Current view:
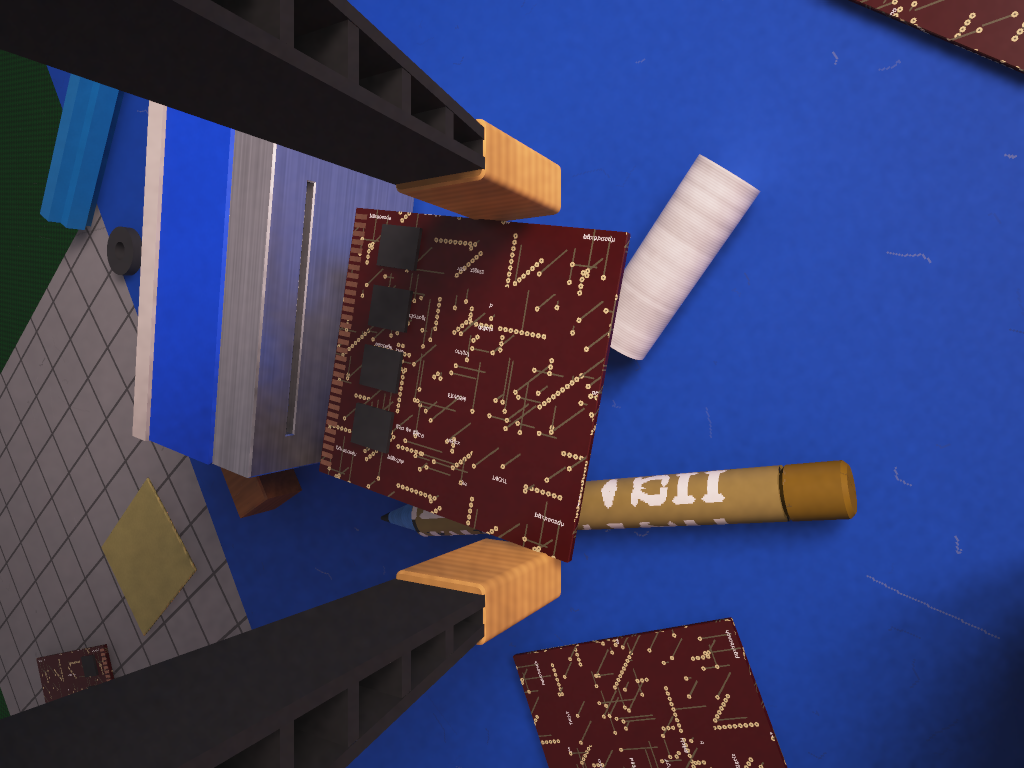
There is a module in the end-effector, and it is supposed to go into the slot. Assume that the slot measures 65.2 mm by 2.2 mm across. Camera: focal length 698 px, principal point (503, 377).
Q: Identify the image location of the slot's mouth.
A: (300, 311)

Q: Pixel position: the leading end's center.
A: (339, 341)

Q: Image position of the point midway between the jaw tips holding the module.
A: (520, 381)

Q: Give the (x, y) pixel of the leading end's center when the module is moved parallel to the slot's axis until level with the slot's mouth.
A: (291, 330)

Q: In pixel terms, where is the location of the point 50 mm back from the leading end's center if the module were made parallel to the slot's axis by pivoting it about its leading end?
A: (511, 381)

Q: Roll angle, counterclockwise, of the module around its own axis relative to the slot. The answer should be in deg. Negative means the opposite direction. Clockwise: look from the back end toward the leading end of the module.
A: -4

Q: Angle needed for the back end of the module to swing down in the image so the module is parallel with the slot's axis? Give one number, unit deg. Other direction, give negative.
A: 0

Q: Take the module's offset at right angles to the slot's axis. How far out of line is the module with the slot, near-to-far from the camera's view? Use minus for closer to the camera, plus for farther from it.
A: -1.6 mm

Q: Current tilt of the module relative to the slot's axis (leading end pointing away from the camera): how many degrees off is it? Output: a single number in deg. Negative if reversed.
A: 0
